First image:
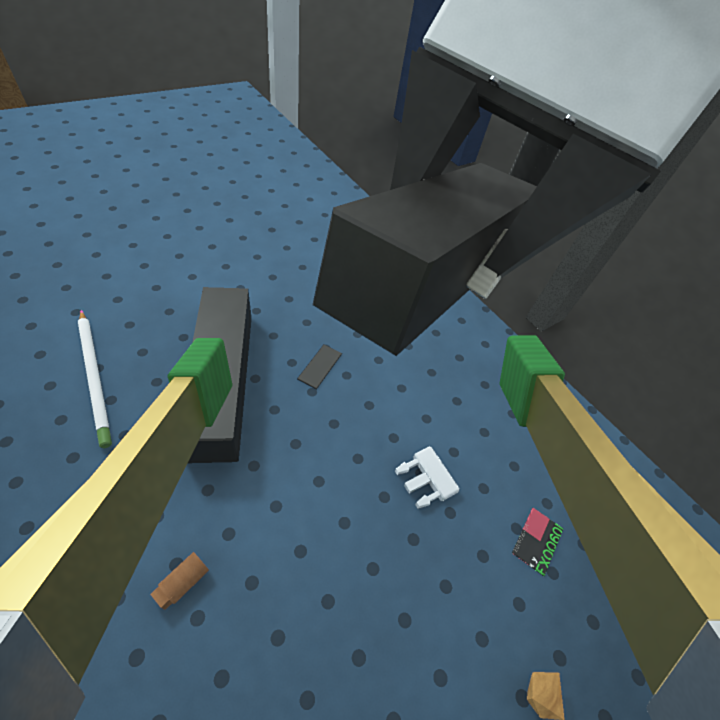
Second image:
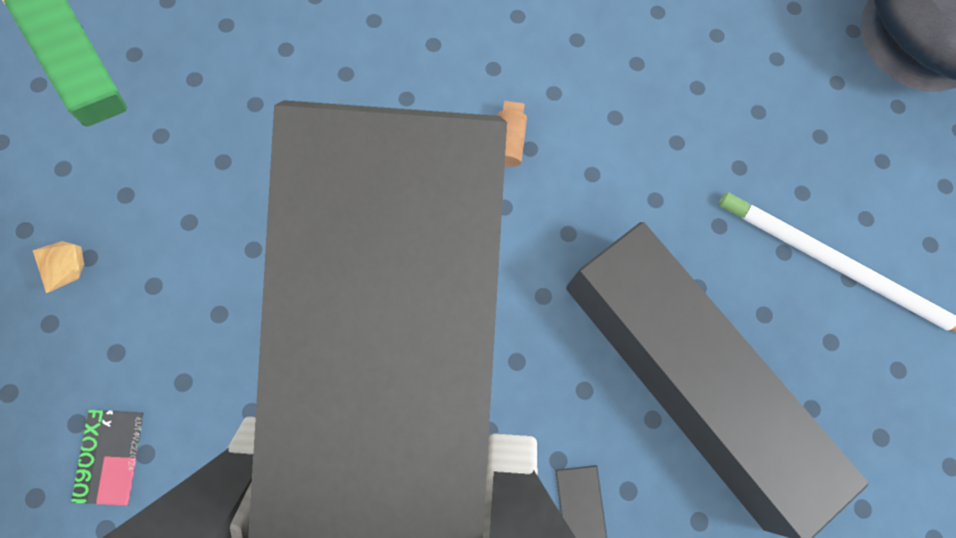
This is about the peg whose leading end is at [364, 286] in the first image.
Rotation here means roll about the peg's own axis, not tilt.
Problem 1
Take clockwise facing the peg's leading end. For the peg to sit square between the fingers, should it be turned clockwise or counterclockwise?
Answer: clockwise
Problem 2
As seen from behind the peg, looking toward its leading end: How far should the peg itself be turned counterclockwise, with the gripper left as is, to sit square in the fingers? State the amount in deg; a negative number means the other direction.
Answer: +5.7
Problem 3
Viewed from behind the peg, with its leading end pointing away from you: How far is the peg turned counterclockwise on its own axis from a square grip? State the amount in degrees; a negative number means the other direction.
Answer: -5.7
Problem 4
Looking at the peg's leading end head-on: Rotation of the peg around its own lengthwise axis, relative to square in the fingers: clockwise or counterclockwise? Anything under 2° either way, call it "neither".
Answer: counterclockwise
